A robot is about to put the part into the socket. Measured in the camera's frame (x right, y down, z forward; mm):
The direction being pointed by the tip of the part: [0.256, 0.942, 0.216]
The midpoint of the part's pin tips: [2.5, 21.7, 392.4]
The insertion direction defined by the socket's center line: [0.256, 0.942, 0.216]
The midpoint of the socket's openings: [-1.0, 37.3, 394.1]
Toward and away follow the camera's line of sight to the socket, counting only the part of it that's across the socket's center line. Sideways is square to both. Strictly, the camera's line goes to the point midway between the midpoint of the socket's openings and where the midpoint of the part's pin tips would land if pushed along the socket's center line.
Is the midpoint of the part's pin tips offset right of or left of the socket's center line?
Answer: Right

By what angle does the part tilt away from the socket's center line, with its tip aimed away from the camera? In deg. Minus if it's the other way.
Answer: 0

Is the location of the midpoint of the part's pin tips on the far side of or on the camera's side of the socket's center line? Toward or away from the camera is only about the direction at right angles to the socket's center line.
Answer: Far side
